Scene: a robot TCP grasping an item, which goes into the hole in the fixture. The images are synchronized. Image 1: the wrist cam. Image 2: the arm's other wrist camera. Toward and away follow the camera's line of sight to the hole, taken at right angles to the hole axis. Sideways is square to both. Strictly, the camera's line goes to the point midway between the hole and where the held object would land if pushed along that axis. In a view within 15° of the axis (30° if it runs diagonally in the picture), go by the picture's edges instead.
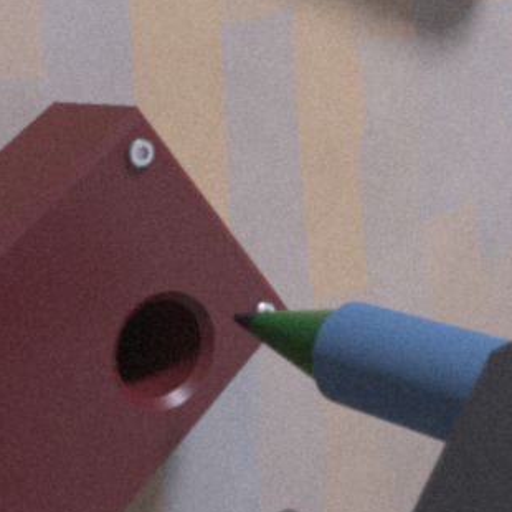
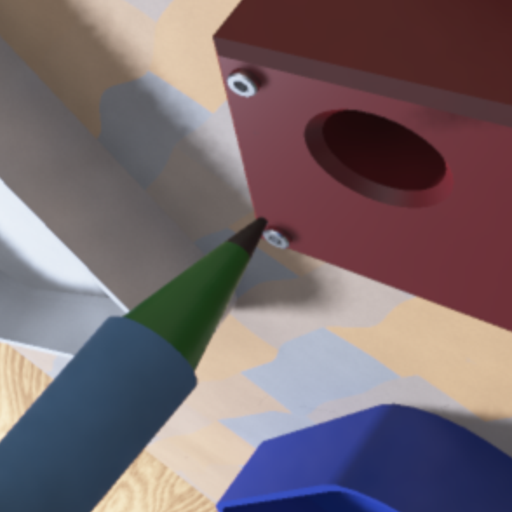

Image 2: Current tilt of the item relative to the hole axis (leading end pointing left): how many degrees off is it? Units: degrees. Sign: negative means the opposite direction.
-3

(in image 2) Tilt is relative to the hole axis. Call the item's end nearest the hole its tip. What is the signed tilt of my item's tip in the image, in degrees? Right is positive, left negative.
3°

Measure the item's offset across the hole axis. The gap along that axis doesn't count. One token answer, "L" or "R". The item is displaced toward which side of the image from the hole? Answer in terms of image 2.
L

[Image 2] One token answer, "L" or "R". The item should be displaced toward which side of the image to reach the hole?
R

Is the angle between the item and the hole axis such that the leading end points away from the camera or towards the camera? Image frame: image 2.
away

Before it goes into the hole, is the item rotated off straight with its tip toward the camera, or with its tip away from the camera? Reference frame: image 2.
It's rotated with its tip away from the camera.

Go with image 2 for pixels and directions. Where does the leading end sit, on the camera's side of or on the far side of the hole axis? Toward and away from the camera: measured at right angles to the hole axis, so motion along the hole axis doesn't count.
far side

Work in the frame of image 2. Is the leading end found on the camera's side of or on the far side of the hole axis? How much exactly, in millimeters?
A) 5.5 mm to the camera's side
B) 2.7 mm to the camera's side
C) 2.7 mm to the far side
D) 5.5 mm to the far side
D

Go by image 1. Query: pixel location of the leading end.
[236, 317]

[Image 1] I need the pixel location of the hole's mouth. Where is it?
[165, 350]

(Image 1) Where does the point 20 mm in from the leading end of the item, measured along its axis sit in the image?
[319, 342]

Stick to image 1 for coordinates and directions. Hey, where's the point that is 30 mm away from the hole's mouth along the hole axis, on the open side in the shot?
[270, 389]

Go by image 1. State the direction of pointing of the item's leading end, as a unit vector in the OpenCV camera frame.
[-0.70, -0.03, 0.71]

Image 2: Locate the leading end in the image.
[263, 220]

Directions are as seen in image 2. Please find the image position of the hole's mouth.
[375, 159]

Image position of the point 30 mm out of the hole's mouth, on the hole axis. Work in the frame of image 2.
[253, 323]

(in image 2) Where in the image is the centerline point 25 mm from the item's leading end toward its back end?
[157, 344]

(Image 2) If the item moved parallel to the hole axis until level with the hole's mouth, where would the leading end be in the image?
[315, 151]

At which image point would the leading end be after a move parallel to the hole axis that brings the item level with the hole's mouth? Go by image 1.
[191, 303]

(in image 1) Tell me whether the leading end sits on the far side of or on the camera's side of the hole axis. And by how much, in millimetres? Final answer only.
far side, 1.9 mm

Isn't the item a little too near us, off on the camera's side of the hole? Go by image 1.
No
